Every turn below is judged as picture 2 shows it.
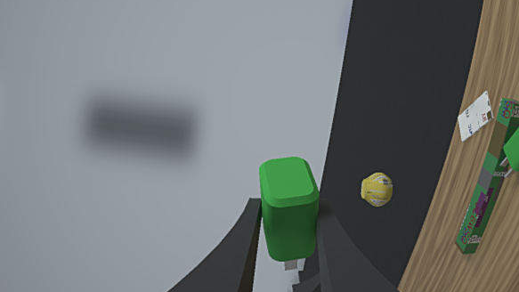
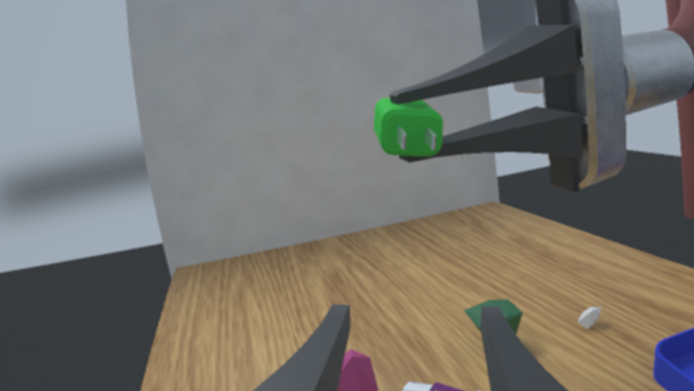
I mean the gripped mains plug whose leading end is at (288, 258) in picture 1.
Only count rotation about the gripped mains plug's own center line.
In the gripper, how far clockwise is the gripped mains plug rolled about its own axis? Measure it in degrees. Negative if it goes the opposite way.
12
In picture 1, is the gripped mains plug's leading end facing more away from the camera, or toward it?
away
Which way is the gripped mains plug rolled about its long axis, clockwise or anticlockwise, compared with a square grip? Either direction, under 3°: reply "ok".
clockwise
